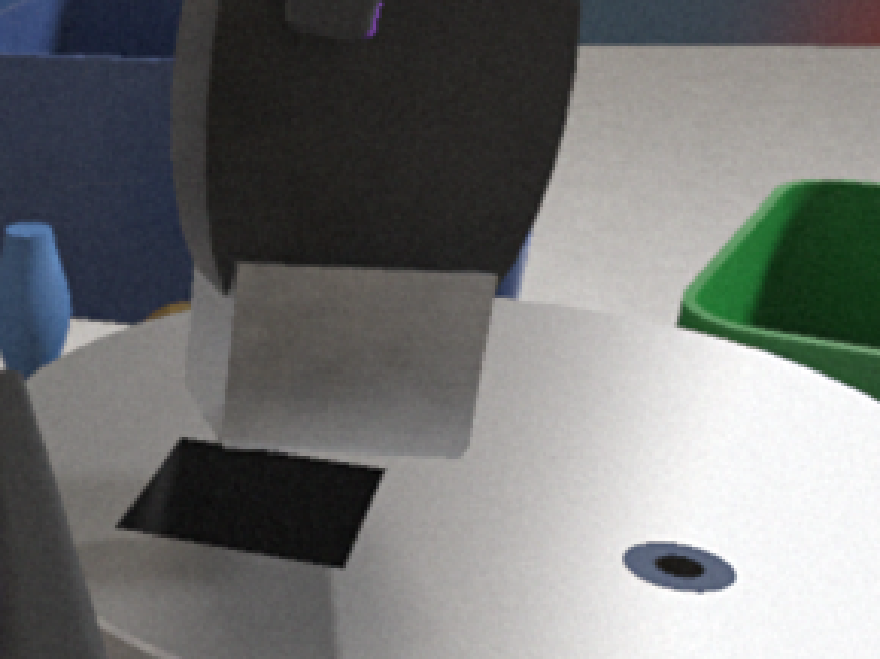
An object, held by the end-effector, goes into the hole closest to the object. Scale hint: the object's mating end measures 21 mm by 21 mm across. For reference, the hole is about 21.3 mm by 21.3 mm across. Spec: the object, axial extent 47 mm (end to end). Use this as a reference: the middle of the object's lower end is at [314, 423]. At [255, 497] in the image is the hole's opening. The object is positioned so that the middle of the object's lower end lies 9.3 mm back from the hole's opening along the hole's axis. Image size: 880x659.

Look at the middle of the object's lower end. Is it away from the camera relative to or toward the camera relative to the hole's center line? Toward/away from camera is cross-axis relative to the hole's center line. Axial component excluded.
Toward
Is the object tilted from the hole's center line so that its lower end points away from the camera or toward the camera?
Toward
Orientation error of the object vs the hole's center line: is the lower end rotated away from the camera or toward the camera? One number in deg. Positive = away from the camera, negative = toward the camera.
-11
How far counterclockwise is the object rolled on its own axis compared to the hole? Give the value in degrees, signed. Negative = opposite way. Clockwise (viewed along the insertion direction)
24
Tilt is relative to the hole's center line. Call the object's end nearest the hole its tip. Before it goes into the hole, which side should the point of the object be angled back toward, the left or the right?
It should be angled back toward the right.
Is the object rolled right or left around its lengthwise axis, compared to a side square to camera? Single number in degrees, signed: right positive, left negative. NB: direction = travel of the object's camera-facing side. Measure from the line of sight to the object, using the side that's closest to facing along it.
15
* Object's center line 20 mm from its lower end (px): [342, 199]
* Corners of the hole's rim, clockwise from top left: [180, 436], [387, 468], [344, 569], [114, 528]
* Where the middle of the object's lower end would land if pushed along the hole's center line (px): [306, 513]
